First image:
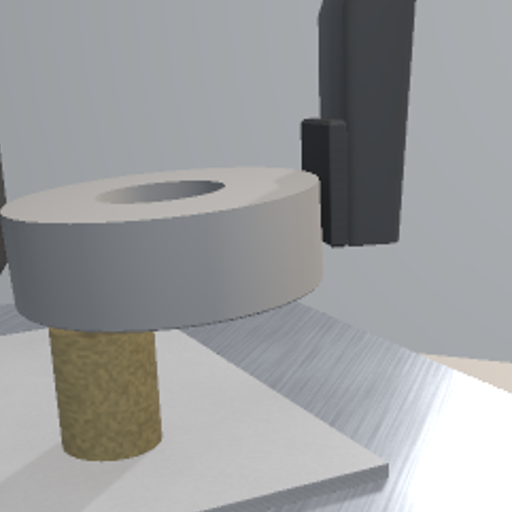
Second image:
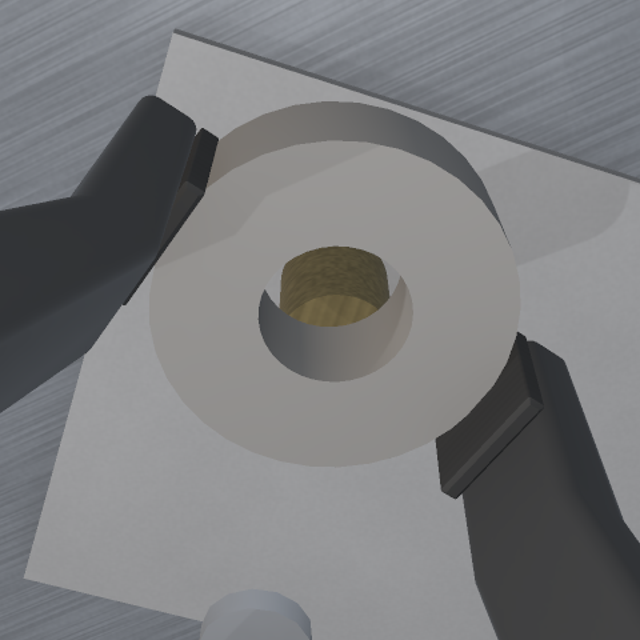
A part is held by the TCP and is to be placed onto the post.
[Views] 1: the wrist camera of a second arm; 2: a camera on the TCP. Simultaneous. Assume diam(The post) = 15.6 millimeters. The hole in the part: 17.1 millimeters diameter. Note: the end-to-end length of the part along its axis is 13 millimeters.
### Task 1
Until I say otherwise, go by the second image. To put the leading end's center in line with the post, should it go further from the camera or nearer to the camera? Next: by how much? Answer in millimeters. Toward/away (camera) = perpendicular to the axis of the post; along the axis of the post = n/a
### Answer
Further, 15.5 mm

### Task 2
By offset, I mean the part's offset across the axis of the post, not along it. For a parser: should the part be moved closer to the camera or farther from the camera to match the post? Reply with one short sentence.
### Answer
It should be moved farther from the camera.

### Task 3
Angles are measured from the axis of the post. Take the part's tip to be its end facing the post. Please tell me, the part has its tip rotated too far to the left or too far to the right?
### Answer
Too far to the left.

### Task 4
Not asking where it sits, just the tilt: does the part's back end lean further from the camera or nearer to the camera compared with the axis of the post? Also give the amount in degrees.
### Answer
Further, 1°
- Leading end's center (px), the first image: (169, 286)
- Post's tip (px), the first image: (101, 321)
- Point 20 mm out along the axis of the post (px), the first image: (87, 184)
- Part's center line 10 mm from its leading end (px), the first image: (161, 211)
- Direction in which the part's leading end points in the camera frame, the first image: [0.09, 0.93, 0.35]
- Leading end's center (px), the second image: (330, 264)
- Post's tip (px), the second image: (336, 347)
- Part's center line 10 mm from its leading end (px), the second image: (334, 304)
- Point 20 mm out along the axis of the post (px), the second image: (339, 432)
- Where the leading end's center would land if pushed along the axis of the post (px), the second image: (330, 239)
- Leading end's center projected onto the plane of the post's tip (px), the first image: (173, 340)
